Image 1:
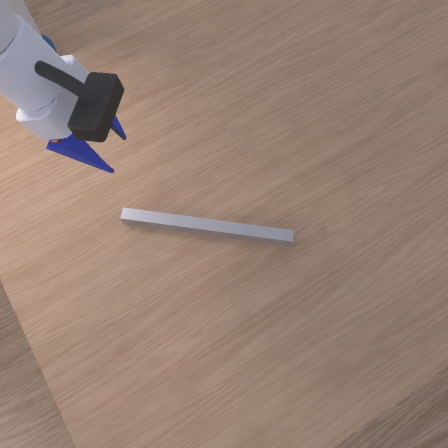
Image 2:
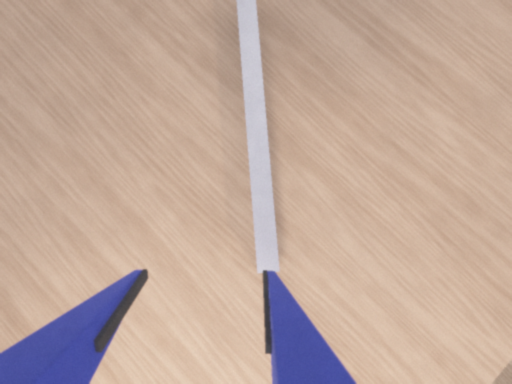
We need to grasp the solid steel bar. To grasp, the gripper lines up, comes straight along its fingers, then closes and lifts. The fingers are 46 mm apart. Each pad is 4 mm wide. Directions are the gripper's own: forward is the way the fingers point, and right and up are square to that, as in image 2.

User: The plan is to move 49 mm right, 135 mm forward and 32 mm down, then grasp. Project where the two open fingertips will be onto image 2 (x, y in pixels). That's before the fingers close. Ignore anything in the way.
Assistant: [262, 220] and [315, 221]

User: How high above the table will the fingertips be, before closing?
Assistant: 14 mm

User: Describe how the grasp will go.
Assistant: A finger hits the solid steel bar on the way in.

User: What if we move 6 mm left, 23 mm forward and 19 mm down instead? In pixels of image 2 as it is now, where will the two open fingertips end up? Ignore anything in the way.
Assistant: [156, 282] and [248, 283]

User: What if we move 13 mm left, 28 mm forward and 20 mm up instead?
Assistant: [138, 204] and [235, 205]

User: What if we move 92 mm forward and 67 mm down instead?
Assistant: [199, 284] and [259, 285]

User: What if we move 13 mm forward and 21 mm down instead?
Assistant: [162, 298] and [261, 299]
